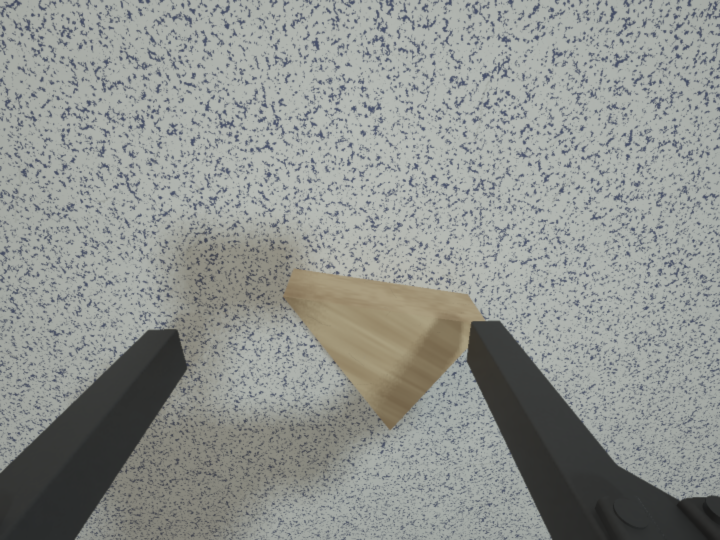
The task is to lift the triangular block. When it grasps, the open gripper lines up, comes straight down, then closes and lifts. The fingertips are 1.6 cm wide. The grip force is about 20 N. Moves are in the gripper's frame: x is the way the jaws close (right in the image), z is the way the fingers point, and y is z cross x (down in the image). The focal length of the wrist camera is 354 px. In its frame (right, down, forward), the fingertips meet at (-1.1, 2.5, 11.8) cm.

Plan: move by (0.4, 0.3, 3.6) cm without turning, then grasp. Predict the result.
A finger hits the triangular block on the way in.
